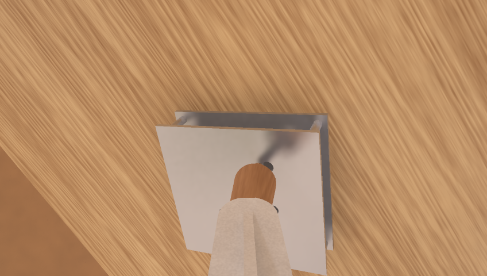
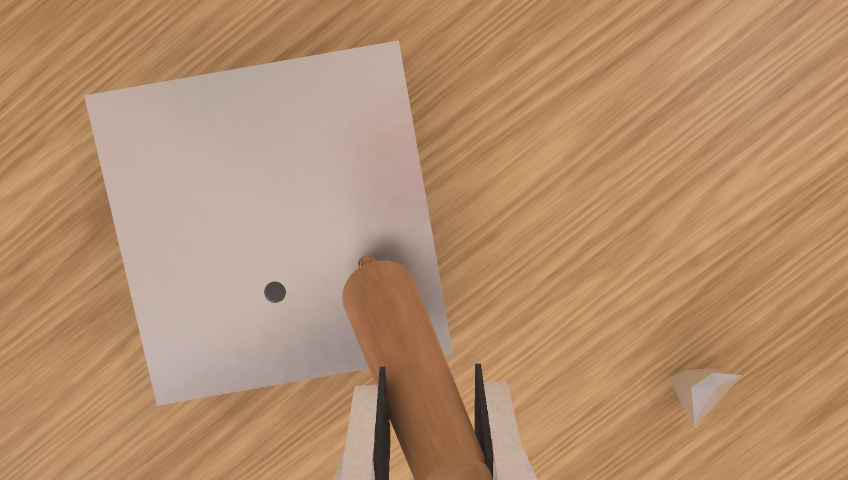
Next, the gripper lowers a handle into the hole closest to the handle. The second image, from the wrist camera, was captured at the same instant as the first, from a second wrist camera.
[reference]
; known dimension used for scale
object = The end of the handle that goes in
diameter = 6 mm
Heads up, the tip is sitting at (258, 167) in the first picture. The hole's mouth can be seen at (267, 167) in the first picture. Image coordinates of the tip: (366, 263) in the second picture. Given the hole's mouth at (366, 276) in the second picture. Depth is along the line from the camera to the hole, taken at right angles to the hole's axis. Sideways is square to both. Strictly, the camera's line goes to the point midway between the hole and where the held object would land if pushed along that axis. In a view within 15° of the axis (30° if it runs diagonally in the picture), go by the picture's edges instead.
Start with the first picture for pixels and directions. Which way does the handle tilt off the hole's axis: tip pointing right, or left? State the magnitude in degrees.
left, 8°

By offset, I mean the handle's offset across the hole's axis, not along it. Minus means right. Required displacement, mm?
-4.3 mm

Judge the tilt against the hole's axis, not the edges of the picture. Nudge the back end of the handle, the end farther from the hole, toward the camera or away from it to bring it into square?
Away from it

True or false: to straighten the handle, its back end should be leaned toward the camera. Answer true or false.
false
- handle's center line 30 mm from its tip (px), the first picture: (253, 189)
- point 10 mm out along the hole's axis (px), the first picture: (261, 176)
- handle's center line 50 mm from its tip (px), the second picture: (399, 344)
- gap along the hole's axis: 2.8 mm
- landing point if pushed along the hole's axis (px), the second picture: (367, 261)
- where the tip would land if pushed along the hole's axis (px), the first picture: (260, 165)

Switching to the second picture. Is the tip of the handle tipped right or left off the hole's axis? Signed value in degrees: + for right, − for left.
-13

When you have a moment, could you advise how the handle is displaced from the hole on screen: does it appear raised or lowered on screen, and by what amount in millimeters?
Raised, 4.5 mm

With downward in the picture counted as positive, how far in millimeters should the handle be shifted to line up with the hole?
+4.5 mm
